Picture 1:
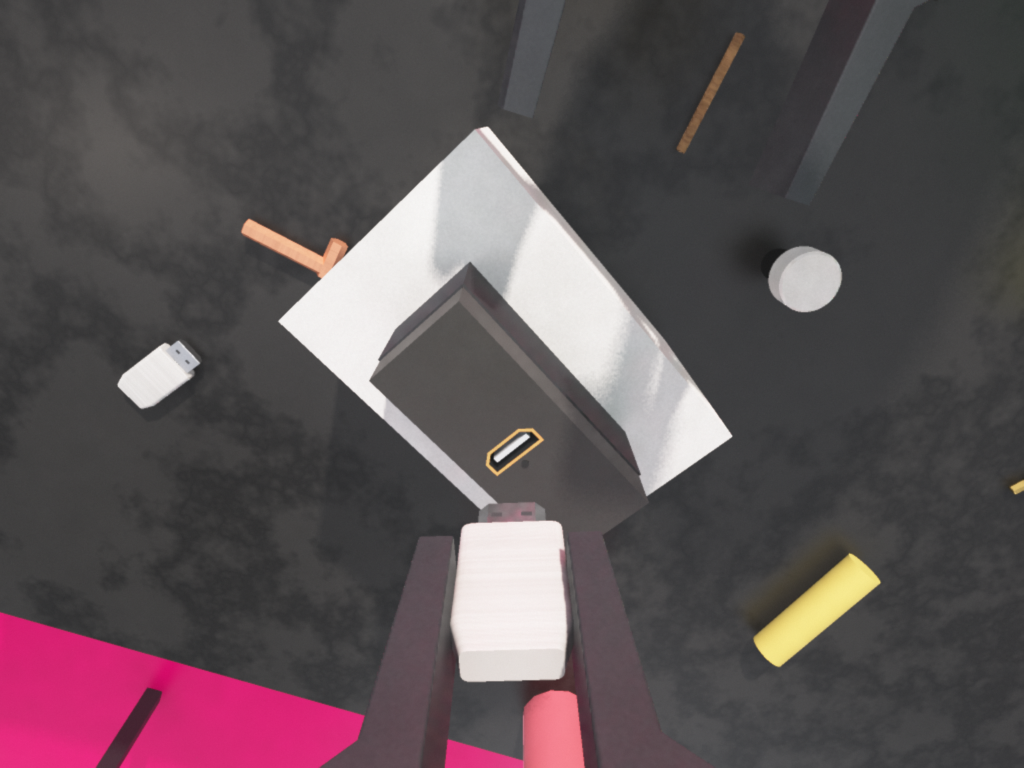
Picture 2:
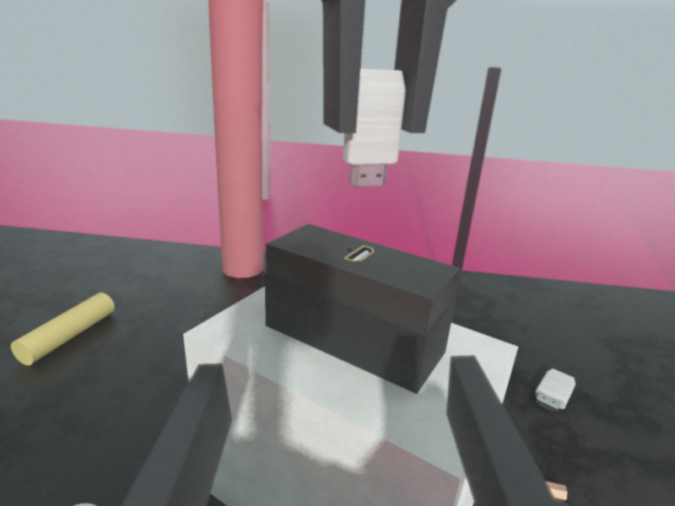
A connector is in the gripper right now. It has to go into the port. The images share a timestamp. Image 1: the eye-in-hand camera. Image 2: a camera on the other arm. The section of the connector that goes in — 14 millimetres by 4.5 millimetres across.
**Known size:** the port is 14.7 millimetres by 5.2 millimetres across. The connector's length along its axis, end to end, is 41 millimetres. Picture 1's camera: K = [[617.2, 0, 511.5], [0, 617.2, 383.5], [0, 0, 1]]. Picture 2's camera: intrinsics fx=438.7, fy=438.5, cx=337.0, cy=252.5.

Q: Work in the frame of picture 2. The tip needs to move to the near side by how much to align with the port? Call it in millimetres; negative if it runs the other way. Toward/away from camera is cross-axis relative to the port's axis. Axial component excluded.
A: -1.5
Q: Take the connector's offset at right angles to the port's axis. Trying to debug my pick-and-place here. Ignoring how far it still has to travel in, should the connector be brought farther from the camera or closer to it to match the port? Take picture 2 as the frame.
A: Farther
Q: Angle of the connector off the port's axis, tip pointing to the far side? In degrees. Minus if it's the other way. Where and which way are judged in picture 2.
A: 0
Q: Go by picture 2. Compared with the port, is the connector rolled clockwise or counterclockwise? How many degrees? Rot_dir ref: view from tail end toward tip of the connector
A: 39° clockwise
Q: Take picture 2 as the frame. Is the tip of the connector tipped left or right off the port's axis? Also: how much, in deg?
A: 0°
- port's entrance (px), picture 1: (511, 449)
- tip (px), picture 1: (512, 511)
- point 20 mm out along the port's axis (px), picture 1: (511, 492)
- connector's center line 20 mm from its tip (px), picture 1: (512, 574)
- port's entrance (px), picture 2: (360, 253)
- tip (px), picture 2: (368, 185)
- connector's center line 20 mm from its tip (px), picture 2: (372, 131)
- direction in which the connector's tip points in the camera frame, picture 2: [-0.05, 0.91, 0.42]
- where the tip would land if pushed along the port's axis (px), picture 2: (361, 255)
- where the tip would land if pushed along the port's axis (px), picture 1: (512, 444)
